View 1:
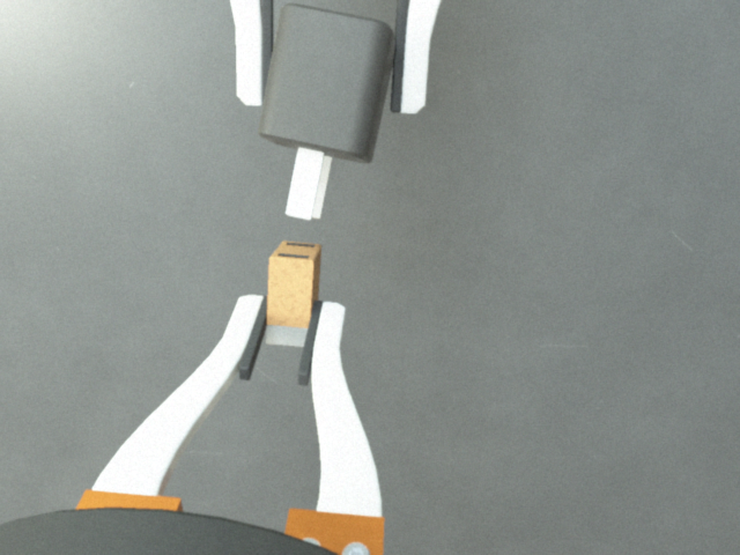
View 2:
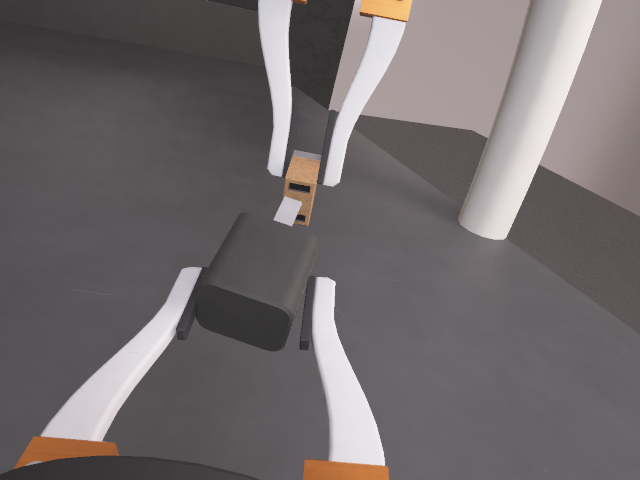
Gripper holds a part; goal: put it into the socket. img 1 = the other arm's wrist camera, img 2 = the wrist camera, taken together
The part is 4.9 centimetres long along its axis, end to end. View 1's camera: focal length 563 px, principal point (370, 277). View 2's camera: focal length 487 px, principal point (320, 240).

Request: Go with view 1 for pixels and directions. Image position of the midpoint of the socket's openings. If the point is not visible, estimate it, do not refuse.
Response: (297, 250)
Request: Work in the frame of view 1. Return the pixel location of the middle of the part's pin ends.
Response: (303, 217)
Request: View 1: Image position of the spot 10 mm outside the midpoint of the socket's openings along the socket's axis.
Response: (299, 213)
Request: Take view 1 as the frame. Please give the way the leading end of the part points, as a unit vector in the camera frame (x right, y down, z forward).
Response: [-0.21, 0.97, 0.14]
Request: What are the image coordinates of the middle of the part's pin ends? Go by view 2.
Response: (290, 213)
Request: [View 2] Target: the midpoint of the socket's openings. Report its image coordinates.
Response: (297, 202)
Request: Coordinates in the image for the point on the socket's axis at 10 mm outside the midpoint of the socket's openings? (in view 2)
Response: (293, 217)
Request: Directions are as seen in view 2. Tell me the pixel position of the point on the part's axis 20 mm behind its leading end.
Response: (272, 251)
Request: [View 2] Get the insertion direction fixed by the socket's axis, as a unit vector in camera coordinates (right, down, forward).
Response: [0.09, -0.57, 0.82]
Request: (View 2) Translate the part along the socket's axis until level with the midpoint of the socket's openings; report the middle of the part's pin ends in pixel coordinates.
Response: (293, 200)
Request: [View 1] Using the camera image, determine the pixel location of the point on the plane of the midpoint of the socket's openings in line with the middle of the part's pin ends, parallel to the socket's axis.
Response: (302, 251)
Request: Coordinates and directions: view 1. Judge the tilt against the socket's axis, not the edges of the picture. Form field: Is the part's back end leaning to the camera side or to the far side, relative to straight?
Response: The back end leans 7° to the far side.
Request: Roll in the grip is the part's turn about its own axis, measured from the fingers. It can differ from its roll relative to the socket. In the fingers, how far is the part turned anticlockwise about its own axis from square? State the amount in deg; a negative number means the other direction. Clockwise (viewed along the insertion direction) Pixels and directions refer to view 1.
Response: -10
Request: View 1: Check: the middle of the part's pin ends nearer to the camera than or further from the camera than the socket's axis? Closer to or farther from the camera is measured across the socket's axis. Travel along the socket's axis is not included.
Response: Nearer
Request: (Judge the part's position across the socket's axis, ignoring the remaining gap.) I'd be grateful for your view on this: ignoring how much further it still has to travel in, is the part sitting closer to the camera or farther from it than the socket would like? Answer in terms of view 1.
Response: closer
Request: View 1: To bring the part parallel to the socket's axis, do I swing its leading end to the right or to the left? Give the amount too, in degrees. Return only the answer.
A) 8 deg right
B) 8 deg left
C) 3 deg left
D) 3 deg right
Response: A
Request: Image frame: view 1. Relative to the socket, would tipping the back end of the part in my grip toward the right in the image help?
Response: No
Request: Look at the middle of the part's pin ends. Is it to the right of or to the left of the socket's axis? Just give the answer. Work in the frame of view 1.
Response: Right
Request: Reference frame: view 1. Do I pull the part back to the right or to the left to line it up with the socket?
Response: left
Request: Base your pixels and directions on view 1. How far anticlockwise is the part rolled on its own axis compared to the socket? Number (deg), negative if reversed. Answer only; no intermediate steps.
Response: -5
